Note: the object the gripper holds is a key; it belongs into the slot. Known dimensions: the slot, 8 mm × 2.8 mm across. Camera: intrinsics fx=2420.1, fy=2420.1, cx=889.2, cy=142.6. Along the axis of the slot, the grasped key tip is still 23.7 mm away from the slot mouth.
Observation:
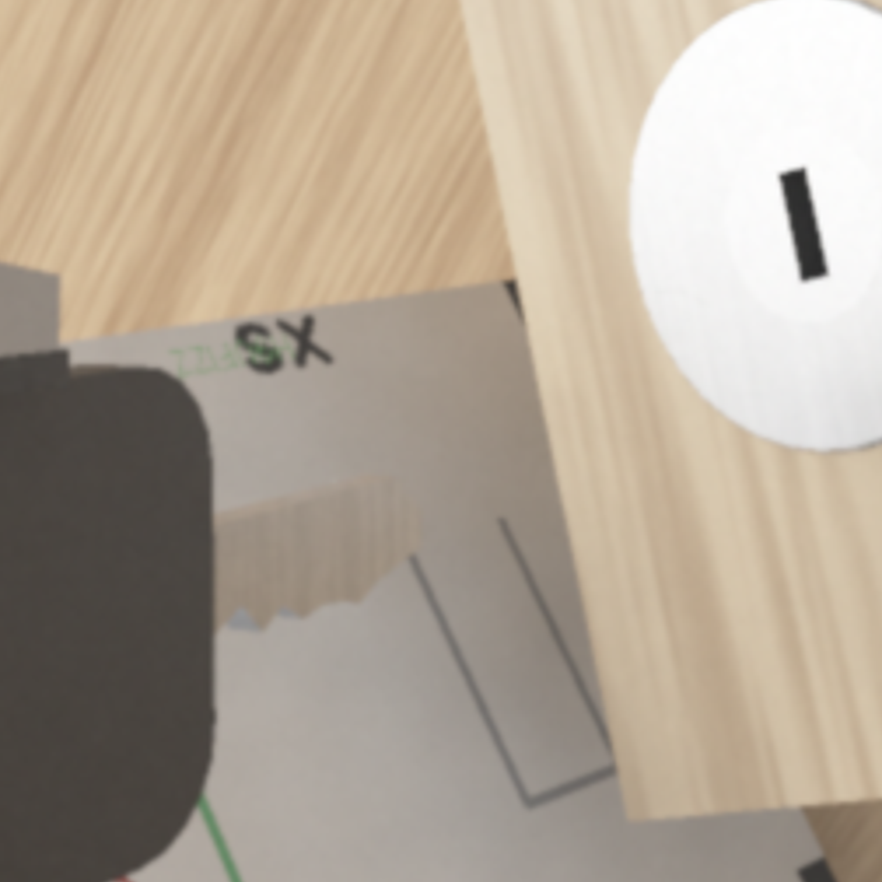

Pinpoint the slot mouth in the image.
(803, 224)
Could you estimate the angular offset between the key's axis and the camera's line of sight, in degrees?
35 deg
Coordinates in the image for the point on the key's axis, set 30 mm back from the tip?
(86, 624)
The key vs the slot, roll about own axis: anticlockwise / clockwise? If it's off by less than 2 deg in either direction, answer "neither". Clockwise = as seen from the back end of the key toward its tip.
clockwise
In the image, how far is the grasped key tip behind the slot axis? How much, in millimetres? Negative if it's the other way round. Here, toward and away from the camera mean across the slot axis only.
18.3
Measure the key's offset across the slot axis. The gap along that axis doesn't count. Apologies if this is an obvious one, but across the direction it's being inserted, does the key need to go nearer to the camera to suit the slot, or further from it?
nearer
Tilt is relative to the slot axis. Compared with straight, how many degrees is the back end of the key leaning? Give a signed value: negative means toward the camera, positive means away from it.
-12°
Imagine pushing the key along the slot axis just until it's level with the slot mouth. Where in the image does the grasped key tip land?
(644, 467)
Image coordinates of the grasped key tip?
(406, 527)
